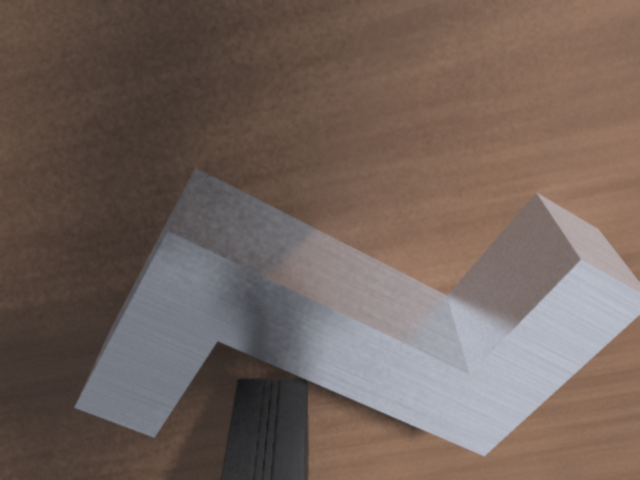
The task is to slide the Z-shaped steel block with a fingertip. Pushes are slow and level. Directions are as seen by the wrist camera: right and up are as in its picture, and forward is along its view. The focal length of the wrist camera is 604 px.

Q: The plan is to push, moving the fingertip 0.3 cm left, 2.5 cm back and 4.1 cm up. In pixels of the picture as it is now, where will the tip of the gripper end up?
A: (245, 220)

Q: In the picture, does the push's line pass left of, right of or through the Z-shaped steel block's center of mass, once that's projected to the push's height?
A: Left of it

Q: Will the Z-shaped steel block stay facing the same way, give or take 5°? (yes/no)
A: no
